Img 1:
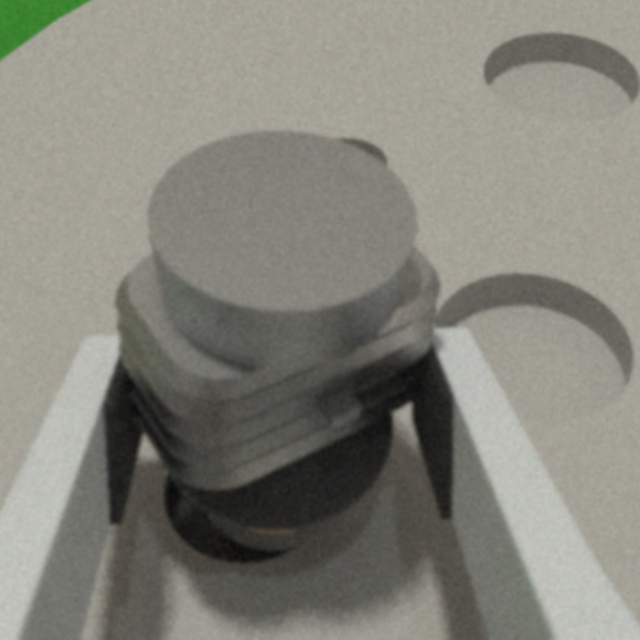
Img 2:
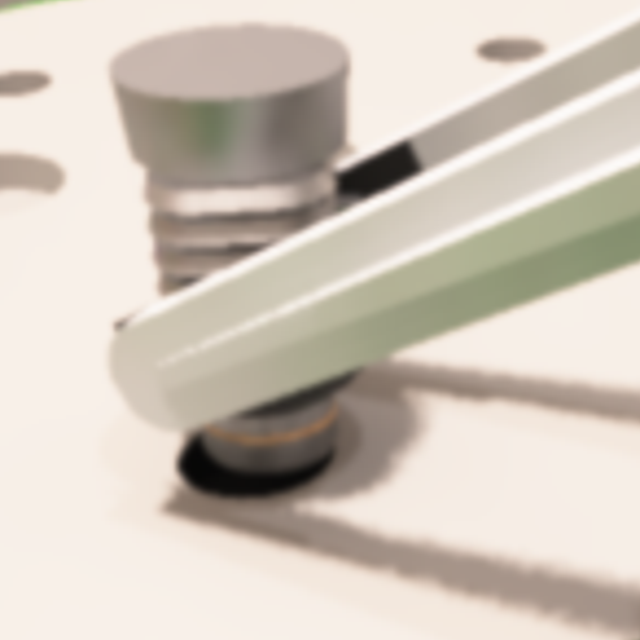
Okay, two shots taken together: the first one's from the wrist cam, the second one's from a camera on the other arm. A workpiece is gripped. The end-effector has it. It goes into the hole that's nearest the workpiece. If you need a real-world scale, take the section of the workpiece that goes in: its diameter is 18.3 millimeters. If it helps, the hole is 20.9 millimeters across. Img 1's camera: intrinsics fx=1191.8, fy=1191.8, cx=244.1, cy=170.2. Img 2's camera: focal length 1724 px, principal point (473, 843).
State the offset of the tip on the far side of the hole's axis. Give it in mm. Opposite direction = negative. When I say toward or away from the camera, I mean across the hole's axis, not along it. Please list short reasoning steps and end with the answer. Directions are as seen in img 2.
Img 2: tip at (272, 441), hole at (255, 456)
Img 1: tip at (270, 492), hole at (244, 490)
Let g be the gap along the axis, d the offset away from img 2's camera, and s the offset to the right in img 2
s ≈ 2.6 mm
In img 2 it looks 1.7 mm out along the axis: 0.86 g + 0.5 d = 1.7
In img 1 it looks 3.4 mm across the axis (right is positive): 0.85 d + 0.53 s = 3.4
Solving: g = 0.6 mm, d = 2.4 mm
Answer: 2.4

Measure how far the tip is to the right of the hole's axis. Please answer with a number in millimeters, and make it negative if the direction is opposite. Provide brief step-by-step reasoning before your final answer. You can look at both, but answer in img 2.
Tip at (272, 441), hole at (255, 456)
Gap along the axis ≈ 0.5 mm
Pushed straight in, it lands at (272, 444)
Its miss has a component of 19.2 px right
Scale that way ≈ 7.35 px/mm
Offset = 19.2 / 7.35 = 2.6 mm
Answer: 2.6

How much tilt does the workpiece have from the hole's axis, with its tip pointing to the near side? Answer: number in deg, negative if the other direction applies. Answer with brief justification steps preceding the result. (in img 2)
If it were straight, the workpiece would be seen about 60° from end-on
It's seen about 63° from end-on
Its top leans 63 - 60 = 3° to the far side, so its tip points to the near side
Answer: 3
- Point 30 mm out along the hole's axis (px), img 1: (236, 338)
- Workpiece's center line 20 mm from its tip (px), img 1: (274, 394)
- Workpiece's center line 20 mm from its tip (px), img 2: (256, 300)
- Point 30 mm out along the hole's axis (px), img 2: (225, 241)
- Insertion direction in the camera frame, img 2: [0.04, 0.73, 0.69]
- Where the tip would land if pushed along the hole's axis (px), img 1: (270, 494)
